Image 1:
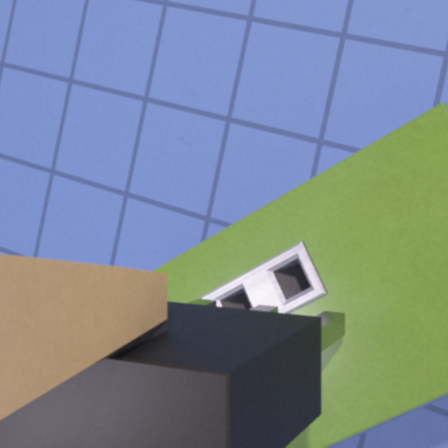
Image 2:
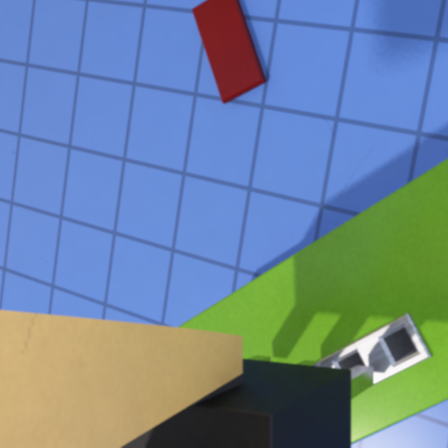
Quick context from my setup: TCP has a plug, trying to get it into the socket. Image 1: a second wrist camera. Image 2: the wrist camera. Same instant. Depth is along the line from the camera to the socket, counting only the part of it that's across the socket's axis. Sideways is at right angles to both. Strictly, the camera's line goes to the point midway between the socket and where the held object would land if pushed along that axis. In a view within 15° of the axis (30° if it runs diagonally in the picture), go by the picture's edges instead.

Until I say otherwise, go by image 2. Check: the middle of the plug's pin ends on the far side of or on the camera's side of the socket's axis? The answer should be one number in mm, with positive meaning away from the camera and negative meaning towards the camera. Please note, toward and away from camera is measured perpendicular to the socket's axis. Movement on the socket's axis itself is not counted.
+6.6
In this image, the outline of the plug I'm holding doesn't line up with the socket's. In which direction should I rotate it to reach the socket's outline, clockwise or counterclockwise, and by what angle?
Counterclockwise, 29°.
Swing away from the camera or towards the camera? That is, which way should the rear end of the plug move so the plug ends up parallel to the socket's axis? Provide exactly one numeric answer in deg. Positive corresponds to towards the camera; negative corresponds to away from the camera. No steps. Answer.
-1
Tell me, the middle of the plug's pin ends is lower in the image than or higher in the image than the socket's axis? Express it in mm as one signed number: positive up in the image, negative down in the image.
+4.3
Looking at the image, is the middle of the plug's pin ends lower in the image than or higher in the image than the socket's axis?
Higher
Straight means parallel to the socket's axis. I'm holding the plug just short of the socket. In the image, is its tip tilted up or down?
Down
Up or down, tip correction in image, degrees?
Up 2°
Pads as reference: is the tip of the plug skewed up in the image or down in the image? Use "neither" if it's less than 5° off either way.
neither
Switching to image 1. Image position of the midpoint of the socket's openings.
(235, 308)
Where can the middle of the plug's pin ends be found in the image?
(268, 316)
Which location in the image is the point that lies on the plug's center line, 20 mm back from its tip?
(203, 349)
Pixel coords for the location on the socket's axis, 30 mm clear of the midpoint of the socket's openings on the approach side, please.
(124, 350)
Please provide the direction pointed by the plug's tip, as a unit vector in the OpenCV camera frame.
[0.36, 0.00, 0.93]
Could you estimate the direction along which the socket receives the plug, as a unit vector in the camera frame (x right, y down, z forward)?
[0.36, 0.04, 0.93]
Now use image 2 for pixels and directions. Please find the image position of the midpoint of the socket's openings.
(351, 369)
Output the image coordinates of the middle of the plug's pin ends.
(312, 369)
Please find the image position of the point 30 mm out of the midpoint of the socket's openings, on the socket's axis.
(272, 422)
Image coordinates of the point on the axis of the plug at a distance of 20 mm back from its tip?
(257, 396)
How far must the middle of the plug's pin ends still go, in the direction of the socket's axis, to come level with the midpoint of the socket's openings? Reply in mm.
2.5 mm
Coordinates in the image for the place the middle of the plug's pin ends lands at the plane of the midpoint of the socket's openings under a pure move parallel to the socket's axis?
(318, 366)
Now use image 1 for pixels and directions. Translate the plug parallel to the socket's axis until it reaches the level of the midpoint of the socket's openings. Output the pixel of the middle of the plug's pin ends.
(275, 313)
